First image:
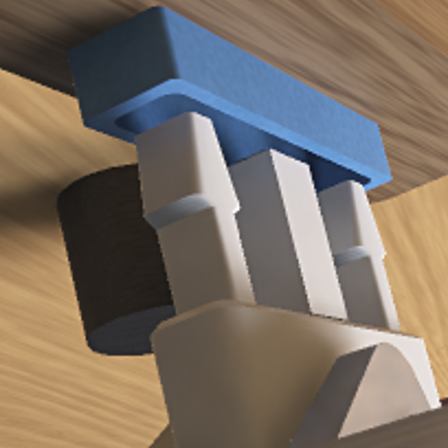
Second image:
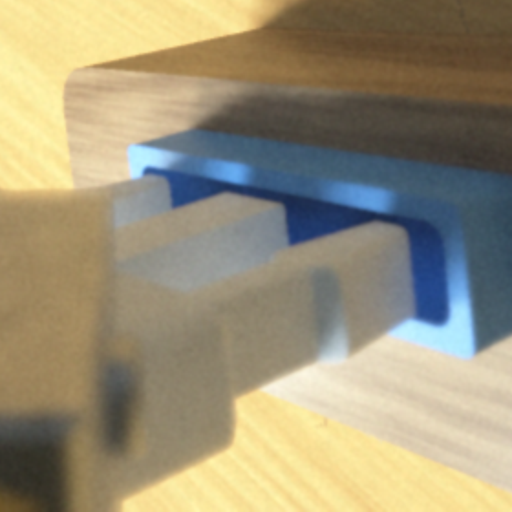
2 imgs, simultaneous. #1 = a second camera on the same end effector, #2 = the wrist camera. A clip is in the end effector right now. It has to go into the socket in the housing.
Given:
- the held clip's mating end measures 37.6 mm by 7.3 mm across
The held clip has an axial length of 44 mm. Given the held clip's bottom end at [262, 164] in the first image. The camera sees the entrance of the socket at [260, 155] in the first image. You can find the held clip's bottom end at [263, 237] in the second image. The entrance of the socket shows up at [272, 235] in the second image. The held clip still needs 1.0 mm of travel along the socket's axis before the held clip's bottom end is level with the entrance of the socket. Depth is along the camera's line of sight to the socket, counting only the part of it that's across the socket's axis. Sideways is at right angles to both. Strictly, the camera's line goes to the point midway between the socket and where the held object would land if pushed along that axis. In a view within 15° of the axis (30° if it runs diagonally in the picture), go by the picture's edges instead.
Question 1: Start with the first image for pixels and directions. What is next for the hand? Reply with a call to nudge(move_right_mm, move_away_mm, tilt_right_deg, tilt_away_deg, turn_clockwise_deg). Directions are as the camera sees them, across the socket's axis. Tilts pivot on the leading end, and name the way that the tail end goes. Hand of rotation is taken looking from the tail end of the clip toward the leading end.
nudge(0.0, -0.1, 0, 0, 0)
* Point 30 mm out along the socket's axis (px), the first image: [323, 406]
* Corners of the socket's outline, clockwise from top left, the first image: [107, 122], [174, 90], [375, 180], [322, 203]
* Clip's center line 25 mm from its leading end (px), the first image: [314, 372]
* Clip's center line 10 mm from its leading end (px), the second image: [171, 270]
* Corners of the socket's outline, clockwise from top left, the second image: [139, 163], [442, 223], [452, 331], [149, 243]
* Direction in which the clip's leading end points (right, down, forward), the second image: [0.80, -0.16, 0.58]
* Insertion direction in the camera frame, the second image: [0.80, -0.16, 0.58]
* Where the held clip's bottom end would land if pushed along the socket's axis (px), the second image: [271, 234]
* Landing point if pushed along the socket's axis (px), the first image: [260, 156]
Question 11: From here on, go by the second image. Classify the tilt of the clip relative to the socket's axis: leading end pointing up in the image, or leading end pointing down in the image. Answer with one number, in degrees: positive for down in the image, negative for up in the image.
0
